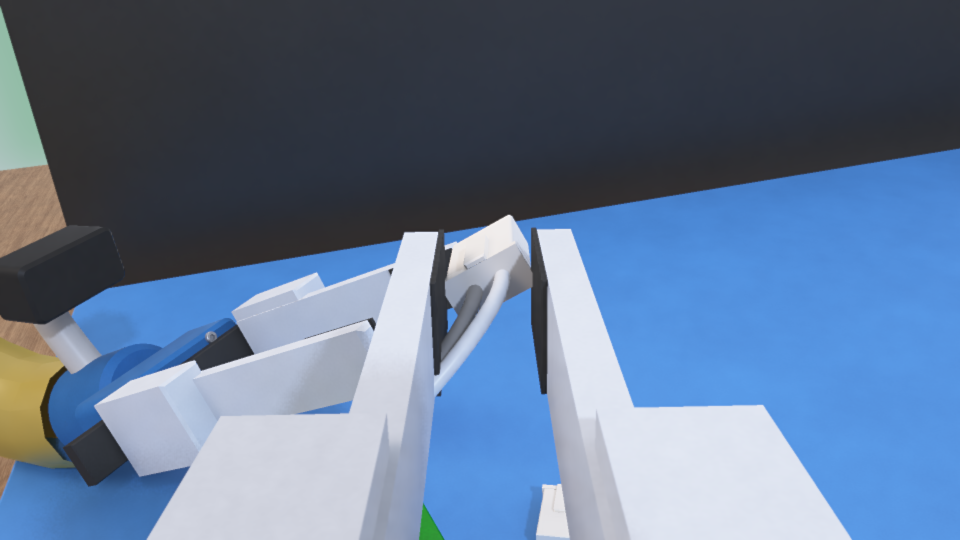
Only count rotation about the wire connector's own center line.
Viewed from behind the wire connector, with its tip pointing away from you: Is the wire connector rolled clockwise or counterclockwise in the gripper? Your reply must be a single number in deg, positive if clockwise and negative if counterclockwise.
-29
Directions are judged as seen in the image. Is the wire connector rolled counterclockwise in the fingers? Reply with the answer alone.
yes
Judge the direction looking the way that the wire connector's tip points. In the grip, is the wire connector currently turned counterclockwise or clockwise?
counterclockwise
